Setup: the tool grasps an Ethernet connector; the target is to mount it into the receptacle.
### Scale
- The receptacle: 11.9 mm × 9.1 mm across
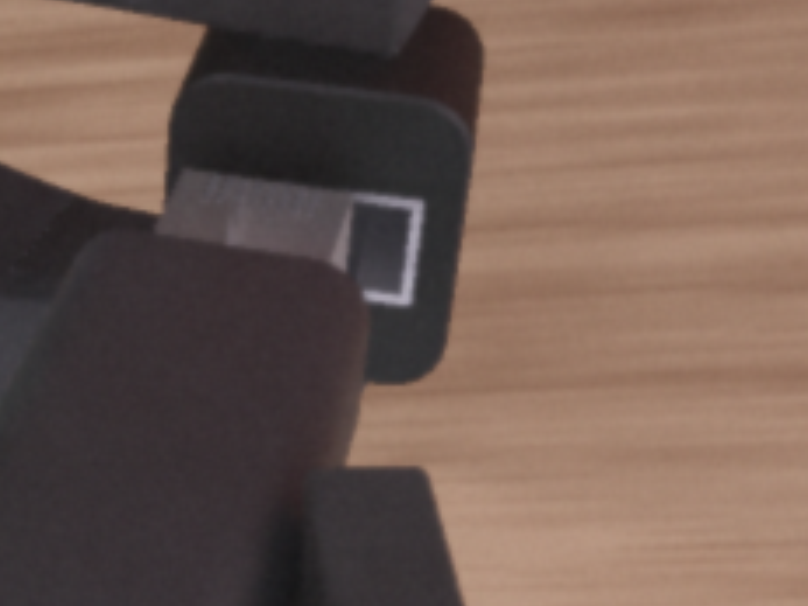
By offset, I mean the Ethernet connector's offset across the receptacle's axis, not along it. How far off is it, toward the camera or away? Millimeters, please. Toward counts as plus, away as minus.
+1.5 mm

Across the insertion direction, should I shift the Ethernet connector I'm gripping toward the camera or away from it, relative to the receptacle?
I should shift it away from the camera.

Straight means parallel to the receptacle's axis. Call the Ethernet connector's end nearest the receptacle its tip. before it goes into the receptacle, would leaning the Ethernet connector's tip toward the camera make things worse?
yes

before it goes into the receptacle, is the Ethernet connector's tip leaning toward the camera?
yes

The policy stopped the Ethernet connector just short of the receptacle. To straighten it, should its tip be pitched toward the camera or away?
Its tip should be pitched away from the camera.

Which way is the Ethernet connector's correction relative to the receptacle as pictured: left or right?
Right

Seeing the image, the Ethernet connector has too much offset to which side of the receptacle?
The left

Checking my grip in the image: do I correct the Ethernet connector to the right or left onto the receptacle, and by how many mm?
Right, 4.1 mm

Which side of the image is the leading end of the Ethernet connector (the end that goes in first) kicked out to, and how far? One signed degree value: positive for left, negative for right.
-2.8°

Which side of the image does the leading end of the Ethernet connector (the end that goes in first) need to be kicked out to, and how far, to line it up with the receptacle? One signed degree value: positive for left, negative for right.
2.8°

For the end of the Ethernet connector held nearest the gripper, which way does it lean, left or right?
left
